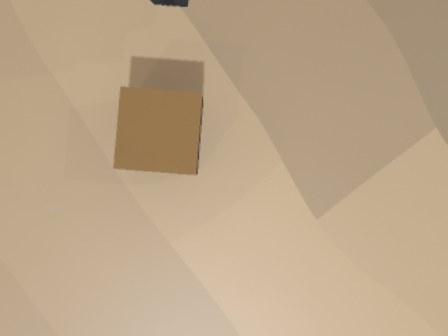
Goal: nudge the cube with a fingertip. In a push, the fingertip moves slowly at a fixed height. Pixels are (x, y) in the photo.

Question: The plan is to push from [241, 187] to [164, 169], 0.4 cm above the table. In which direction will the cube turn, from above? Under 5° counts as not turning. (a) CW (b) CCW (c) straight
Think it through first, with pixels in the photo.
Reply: In the photo, it goes mostly left.
The center of mass is at [161, 133].
The push's line passes below the center of mass.
Pushing left, below the center of mass, turns it clockwise.
Answer: a
